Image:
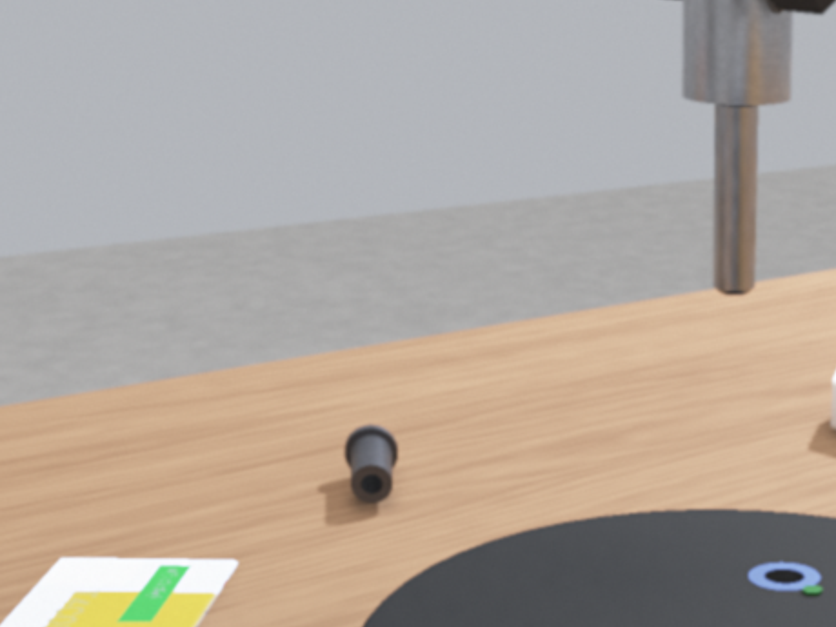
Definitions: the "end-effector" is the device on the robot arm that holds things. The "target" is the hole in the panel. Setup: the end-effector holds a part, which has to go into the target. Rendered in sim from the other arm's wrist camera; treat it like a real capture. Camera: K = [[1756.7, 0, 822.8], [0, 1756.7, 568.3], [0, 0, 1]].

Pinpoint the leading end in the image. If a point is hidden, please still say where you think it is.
(733, 291)
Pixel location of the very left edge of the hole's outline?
(763, 576)
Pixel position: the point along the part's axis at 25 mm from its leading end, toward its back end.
(737, 16)
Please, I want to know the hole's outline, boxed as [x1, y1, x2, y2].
[764, 569, 804, 584]
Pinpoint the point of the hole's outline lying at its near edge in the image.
(784, 584)
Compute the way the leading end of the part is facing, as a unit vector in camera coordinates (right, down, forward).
[-0.03, 0.92, 0.39]
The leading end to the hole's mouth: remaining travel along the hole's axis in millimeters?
30.1 mm
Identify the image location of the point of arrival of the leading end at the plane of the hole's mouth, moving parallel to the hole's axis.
(727, 585)
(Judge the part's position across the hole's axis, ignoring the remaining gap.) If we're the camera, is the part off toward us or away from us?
toward us
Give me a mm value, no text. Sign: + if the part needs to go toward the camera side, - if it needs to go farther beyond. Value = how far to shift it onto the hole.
-2.9
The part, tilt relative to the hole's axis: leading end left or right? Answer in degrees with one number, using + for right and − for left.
0
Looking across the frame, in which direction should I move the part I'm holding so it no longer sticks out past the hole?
To the right.
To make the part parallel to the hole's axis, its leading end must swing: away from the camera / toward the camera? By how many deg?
toward, 1°
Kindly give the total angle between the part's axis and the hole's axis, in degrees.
1°
